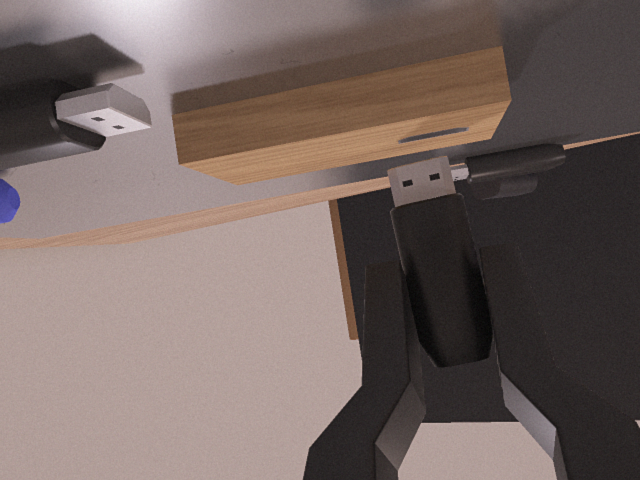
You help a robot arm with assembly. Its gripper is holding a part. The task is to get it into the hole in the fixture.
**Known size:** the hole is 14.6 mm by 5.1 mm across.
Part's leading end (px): (416, 163)
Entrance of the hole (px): (433, 134)
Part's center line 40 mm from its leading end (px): (455, 334)
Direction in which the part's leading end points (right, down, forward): [-0.21, -0.98, 0.05]
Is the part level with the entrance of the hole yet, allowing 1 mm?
No
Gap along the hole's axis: 4.8 mm
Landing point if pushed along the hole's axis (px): (413, 142)
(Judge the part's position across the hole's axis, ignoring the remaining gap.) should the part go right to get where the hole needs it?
yes
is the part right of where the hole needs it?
no
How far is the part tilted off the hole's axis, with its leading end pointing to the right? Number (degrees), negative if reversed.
-3
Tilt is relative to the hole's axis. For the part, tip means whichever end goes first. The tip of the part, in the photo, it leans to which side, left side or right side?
left
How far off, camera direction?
5.1 mm too far from the camera.
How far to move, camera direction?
5.1 mm toward the camera.
